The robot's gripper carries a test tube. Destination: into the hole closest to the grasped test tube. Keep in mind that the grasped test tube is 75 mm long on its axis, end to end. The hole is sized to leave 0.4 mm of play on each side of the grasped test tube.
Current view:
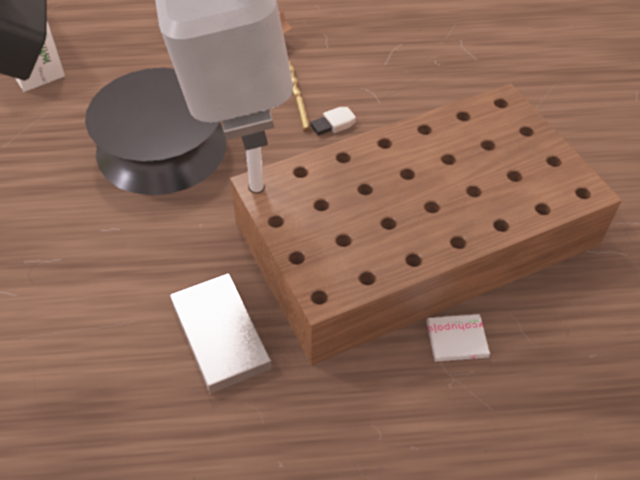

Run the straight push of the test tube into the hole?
Yes. It's lined up and straight, so guide it straight in.
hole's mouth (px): (256, 187)
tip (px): (256, 187)
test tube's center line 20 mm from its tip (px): (254, 164)
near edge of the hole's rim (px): (257, 192)
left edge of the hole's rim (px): (248, 187)
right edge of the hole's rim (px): (264, 186)
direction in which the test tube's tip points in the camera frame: [0.00, 0.61, 0.79]
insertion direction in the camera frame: [0.00, 0.61, 0.79]
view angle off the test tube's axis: 41.9°

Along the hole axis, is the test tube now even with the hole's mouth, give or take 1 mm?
yes
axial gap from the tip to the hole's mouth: 0 mm
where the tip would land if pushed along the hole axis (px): (256, 187)
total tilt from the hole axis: 0.2°
